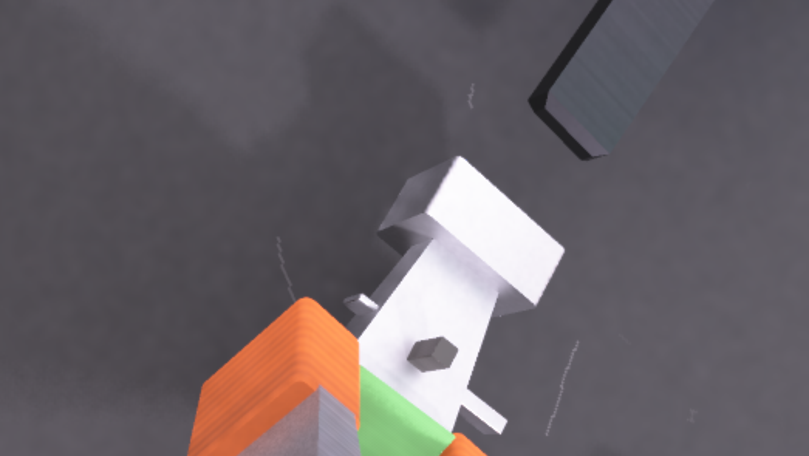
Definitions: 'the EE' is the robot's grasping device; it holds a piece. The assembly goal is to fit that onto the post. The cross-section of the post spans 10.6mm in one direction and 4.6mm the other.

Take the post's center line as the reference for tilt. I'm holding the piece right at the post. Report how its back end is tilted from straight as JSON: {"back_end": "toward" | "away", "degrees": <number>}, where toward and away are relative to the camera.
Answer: {"back_end": "toward", "degrees": 5}
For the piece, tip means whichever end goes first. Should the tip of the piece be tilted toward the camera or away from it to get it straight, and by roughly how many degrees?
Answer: Toward the camera, 5°
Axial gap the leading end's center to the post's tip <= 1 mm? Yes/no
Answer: no
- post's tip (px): [563, 134]
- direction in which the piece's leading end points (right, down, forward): [0.47, -0.84, 0.27]
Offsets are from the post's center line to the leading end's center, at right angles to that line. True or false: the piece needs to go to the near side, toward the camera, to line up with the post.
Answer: True
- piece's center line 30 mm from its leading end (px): [368, 425]
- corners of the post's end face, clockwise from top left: [533, 112], [544, 107], [592, 156], [580, 160]
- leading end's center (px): [486, 213]
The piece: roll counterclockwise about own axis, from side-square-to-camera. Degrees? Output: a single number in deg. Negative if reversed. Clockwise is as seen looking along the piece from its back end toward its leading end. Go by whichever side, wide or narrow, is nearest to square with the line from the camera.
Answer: -23
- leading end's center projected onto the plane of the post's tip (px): [538, 139]
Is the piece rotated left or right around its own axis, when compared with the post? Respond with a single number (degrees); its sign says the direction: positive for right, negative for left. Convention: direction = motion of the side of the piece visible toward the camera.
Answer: 1
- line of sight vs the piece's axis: 61 degrees
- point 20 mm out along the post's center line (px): [470, 268]
